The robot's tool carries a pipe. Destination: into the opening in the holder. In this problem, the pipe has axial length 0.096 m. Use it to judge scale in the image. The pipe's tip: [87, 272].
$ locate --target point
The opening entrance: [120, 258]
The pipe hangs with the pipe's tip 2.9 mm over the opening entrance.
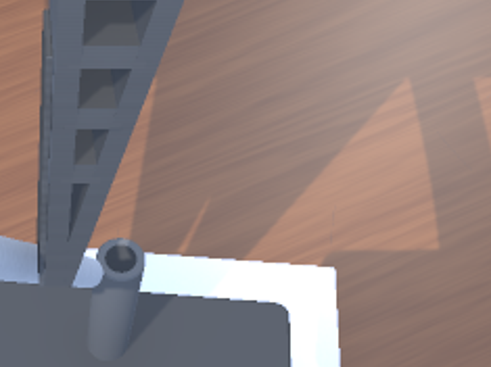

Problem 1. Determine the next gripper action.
Tilt the pipe's back end 11° right and 28° to the far side, pivoting on its tip. Shift the pipe 6.5 mm right and 6.0 mm to the far side. Then push it straight in.
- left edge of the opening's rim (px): [104, 256]
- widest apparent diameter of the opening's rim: 32 px
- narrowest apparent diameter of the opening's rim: 28 px
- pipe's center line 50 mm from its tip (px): [20, 261]
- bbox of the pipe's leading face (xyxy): [72, 257, 102, 287]
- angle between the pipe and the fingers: 49°
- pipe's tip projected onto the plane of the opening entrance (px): [87, 279]
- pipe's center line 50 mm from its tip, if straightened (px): [102, 127]
